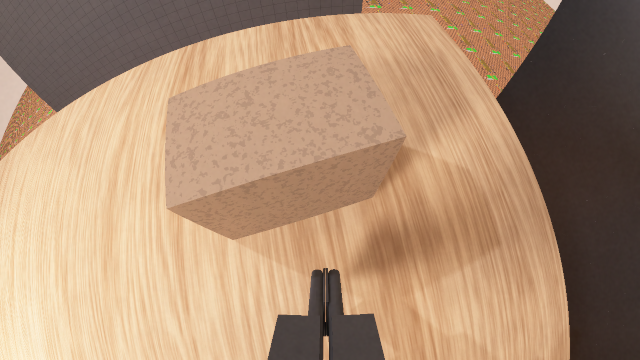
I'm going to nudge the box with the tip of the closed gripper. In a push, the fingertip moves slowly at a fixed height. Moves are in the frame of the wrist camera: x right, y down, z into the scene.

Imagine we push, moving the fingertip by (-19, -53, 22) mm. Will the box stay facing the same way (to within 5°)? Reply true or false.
true
